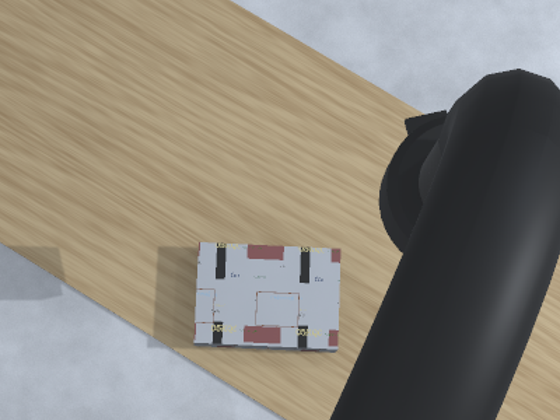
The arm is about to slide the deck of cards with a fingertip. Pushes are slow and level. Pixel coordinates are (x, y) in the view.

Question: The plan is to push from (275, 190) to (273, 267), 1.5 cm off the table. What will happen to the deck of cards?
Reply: It slides along with almost no turn.
